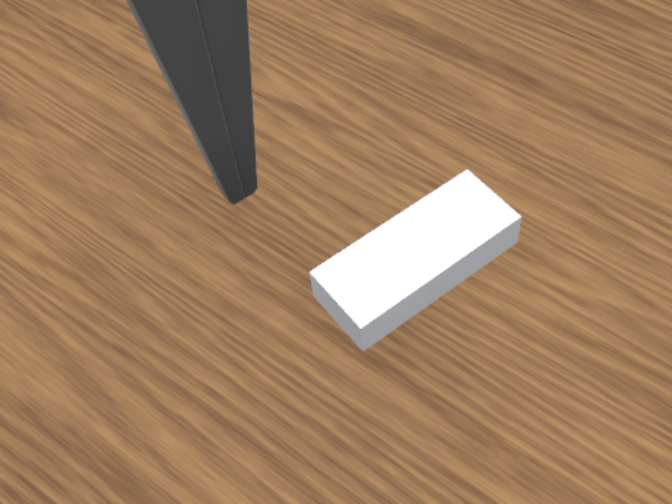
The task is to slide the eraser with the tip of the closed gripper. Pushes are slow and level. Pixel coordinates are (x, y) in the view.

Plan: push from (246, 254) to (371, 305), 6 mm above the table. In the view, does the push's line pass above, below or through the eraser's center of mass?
Below it

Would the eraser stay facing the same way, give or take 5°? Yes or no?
No
